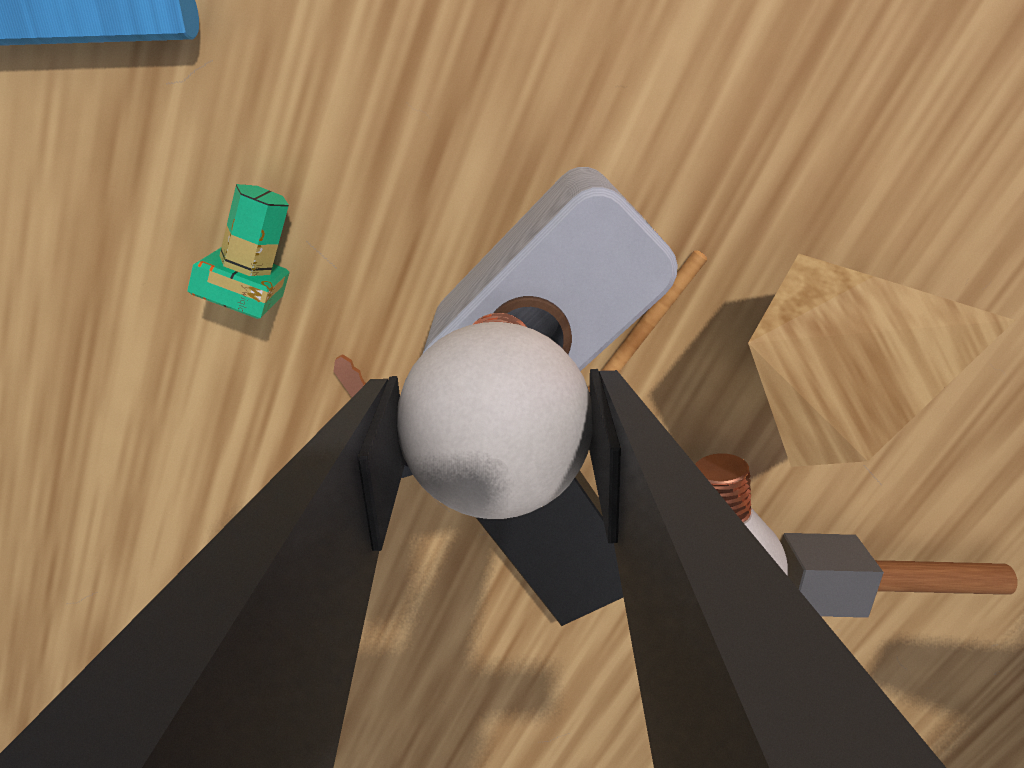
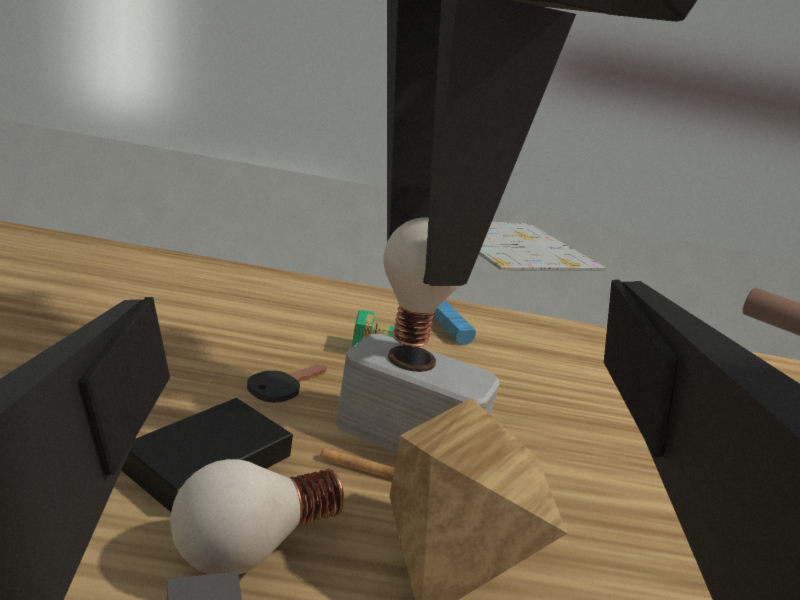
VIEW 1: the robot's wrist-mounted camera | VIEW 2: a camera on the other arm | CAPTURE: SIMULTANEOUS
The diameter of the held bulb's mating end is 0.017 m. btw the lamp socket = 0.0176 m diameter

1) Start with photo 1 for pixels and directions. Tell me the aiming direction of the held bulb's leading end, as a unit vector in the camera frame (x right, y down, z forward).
[0.00, -0.42, 0.91]
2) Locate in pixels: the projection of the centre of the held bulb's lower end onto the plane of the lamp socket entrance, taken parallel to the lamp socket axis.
(499, 337)
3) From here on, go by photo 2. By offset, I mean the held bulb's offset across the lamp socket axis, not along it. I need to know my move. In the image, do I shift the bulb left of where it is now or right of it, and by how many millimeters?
Right of it, 2.3 mm
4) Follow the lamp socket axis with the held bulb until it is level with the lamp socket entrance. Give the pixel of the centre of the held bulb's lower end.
(408, 348)
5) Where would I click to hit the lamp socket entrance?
(412, 356)
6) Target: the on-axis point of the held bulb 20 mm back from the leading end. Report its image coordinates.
(418, 298)
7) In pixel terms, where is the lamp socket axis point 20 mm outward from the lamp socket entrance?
(420, 315)
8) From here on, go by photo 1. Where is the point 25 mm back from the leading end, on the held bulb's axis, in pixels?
(496, 388)
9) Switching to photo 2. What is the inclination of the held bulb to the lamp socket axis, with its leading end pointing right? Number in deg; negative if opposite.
0
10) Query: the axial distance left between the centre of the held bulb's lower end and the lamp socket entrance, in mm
4.8
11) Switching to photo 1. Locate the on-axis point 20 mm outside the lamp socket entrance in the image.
(530, 373)
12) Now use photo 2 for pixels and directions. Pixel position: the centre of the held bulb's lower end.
(410, 339)
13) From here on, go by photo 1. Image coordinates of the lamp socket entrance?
(528, 340)
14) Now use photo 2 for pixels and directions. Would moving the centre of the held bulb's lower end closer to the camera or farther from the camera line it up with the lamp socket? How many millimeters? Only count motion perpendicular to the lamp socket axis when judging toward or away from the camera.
6.8 mm closer
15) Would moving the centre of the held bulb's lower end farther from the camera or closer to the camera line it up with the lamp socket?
Closer
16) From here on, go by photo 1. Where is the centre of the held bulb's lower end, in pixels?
(498, 344)
